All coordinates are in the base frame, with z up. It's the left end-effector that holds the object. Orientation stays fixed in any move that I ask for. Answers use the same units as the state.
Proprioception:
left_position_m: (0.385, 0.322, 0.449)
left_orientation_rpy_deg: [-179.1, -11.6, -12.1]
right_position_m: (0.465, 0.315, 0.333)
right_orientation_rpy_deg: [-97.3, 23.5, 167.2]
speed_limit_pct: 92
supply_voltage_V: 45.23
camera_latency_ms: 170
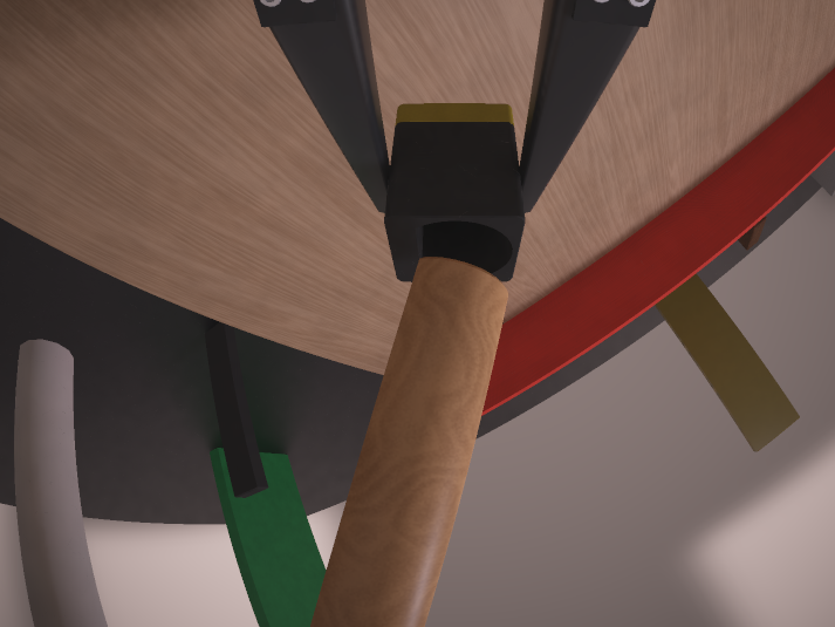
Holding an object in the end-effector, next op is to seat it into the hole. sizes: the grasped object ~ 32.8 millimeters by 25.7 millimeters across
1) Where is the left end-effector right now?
(0.385, 0.322, 0.449)
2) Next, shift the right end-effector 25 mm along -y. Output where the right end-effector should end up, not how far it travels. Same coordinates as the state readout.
(0.465, 0.290, 0.333)
